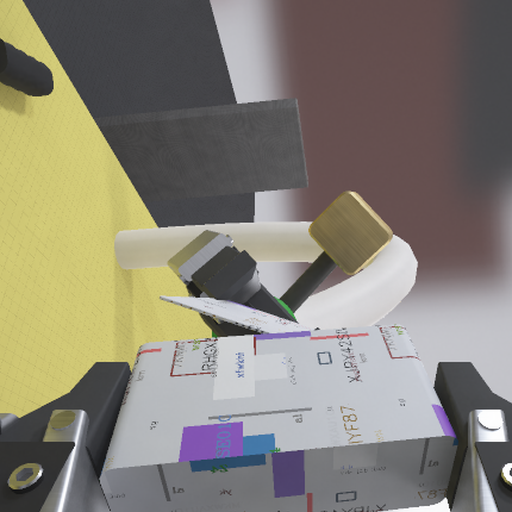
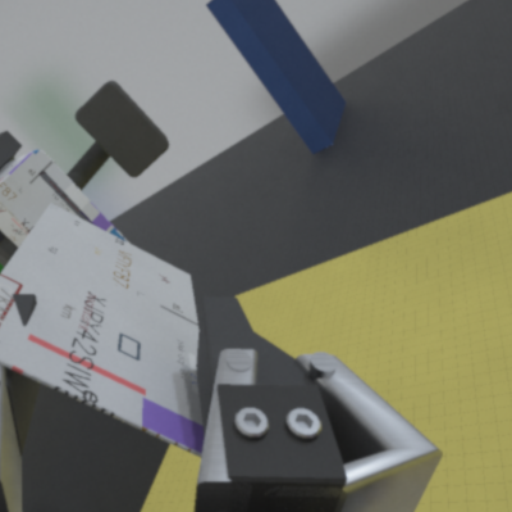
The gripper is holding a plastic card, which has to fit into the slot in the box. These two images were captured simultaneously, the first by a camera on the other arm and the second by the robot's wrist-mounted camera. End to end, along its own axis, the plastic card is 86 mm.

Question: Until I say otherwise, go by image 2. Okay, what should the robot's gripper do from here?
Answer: Tilt the plastic card's rear end 20 deg toward the top of the picture and 29 deg away from the viewer, pivoting on its tip. Twist it 20 deg clockwise, as seen from its rear end. Shift the plastic card 4 mm toward the top of the picture and 6 mm toward the viewer. Then guide it straight in.
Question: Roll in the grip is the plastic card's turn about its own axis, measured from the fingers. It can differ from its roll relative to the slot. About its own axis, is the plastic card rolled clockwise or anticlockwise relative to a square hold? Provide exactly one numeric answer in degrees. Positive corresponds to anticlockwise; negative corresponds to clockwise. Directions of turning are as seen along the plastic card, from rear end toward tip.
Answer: -28
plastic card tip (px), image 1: [251, 328]
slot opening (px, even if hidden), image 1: [279, 349]
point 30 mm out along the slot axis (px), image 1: [274, 289]
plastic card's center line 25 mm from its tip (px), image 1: [262, 324]
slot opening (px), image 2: [95, 229]
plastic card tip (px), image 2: [121, 240]
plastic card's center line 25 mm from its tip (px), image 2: [115, 269]
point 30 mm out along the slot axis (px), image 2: [134, 229]
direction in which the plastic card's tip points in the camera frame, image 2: [0.01, -0.28, 0.96]
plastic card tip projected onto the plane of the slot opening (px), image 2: [111, 240]
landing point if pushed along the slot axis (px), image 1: [252, 347]
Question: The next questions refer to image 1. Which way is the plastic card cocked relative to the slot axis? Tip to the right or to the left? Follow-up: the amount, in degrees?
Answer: 7 deg left
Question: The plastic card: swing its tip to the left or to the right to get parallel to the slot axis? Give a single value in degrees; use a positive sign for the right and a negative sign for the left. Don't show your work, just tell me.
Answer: 7
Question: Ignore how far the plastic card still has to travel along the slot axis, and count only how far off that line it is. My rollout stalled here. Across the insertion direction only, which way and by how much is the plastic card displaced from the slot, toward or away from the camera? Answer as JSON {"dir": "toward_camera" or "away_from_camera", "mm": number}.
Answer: {"dir": "toward_camera", "mm": 2}
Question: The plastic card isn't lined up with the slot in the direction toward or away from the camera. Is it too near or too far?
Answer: Too near
